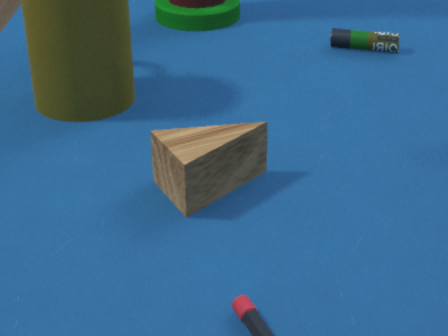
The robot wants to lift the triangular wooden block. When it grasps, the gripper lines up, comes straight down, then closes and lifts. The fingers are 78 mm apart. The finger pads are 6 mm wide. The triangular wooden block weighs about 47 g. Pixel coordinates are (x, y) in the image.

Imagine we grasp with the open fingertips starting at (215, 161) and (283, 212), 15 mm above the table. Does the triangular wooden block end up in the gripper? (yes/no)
no
